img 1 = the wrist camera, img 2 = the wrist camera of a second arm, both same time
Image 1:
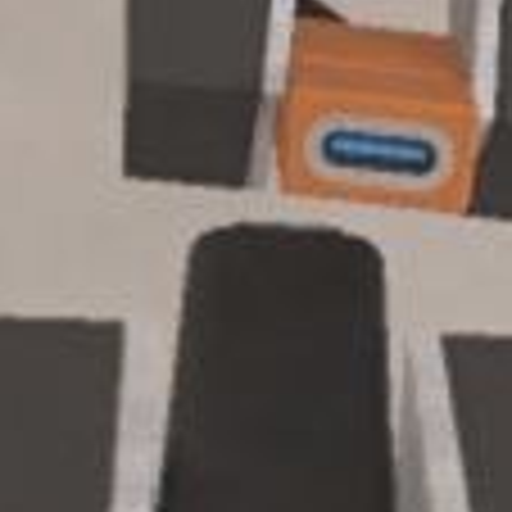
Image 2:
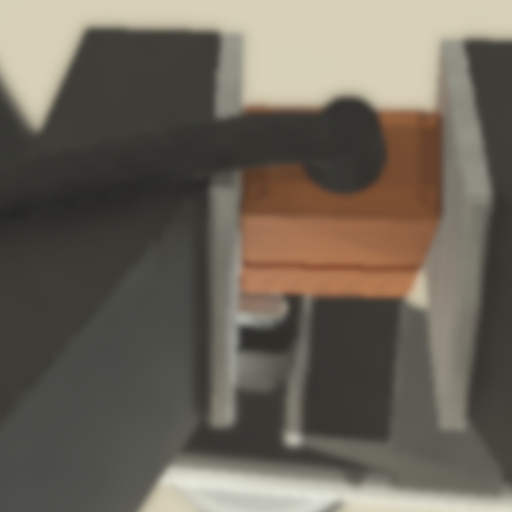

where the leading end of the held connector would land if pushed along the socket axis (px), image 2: [241, 240]
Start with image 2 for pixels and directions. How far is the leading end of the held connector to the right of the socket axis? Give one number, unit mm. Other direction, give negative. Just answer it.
-7
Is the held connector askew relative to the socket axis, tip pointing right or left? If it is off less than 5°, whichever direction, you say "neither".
neither
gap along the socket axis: 21 mm
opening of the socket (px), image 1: [379, 152]
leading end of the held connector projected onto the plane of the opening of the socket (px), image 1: [283, 145]
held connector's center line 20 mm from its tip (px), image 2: [240, 328]
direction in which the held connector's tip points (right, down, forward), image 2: [0.03, -0.19, -0.98]
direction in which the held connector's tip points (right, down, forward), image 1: [0.07, -0.53, 0.84]
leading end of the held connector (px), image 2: [242, 301]
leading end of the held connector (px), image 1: [286, 239]
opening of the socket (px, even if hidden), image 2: [327, 246]
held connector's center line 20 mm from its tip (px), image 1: [280, 381]
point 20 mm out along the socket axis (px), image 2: [317, 303]
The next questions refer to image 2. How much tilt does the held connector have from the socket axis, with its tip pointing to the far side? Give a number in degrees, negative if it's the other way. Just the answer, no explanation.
-5
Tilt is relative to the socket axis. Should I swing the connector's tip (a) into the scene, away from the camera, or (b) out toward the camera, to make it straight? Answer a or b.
a
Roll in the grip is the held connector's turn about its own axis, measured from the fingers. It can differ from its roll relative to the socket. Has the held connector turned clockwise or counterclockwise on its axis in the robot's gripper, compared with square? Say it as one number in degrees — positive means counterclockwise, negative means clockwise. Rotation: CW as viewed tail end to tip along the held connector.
0
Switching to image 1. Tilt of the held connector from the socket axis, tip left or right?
right
